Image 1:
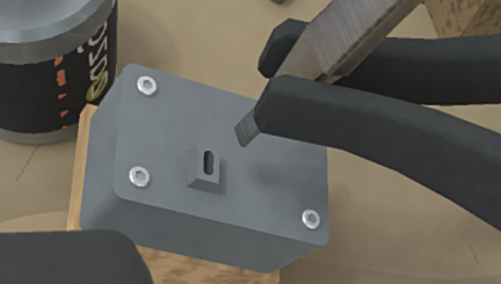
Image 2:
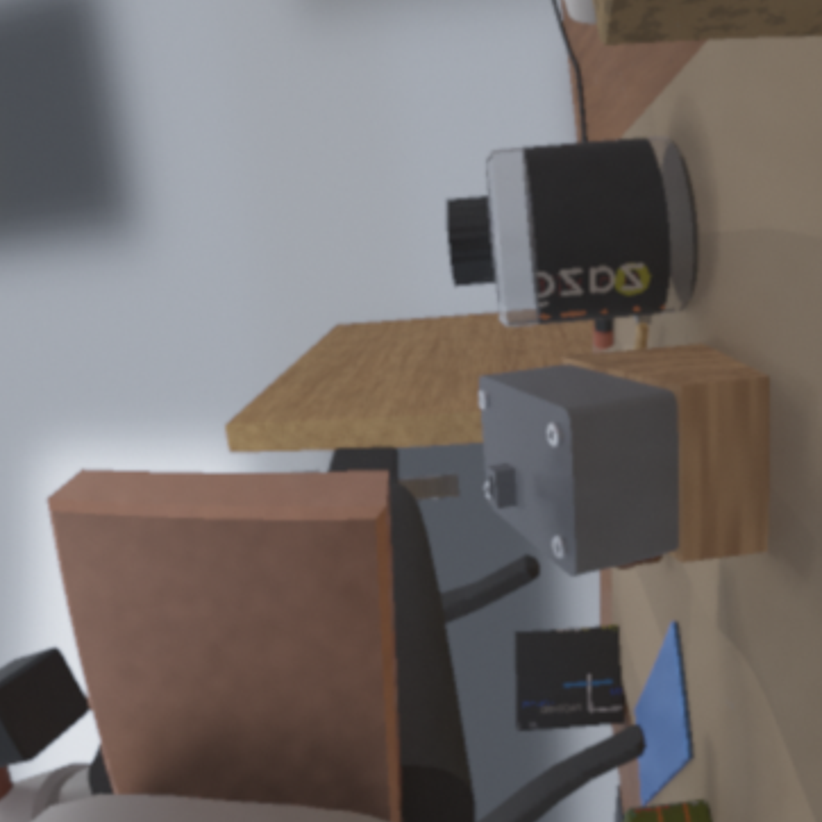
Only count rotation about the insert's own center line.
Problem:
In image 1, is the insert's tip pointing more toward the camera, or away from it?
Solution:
away
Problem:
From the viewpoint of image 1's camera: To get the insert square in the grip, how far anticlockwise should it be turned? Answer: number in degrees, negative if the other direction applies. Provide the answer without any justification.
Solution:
-24
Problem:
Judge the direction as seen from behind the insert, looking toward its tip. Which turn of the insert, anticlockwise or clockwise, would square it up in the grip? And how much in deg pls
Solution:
24° clockwise
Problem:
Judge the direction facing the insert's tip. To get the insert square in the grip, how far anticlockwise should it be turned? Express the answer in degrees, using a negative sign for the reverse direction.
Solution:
24
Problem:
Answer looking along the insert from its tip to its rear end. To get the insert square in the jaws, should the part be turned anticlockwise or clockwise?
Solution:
anticlockwise
